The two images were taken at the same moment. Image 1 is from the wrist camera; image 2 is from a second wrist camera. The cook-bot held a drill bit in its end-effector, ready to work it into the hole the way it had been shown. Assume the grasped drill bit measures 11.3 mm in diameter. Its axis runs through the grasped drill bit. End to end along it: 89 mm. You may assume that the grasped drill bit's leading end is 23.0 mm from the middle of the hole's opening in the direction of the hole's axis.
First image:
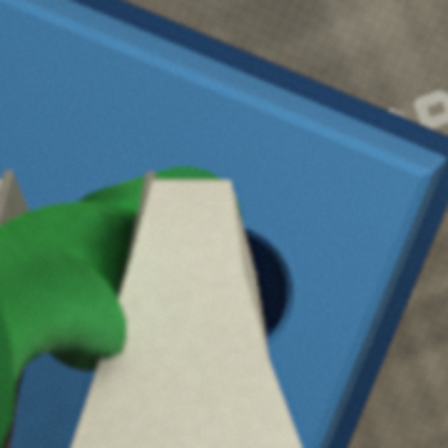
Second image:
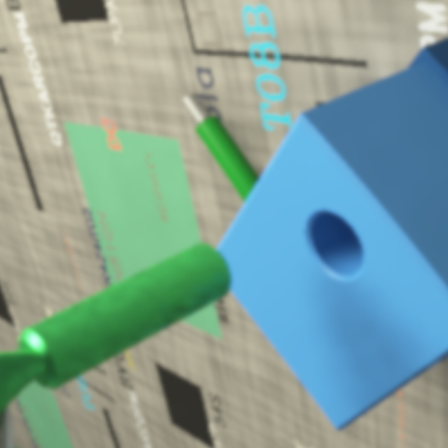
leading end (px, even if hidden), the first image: [186, 221]
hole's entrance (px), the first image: [225, 292]
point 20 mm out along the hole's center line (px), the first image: [193, 314]
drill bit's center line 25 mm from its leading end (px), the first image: [149, 242]
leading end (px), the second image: [214, 268]
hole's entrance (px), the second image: [334, 246]
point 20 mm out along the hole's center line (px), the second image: [262, 289]
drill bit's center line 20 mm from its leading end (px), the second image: [130, 311]
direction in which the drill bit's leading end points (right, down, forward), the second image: [0.78, -0.47, 0.41]
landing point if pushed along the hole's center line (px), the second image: [298, 221]
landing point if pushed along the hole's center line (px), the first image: [224, 206]
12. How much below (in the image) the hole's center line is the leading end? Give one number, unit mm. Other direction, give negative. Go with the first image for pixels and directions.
-10
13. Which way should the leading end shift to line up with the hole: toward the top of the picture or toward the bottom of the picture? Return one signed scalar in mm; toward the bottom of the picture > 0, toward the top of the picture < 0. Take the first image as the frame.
10
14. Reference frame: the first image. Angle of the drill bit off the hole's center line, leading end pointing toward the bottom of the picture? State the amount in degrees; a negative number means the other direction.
0
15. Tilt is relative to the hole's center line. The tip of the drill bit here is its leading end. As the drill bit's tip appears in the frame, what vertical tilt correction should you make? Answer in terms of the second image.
Tip tilted up
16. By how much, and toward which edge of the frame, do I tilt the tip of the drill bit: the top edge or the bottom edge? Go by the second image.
2° toward the top edge
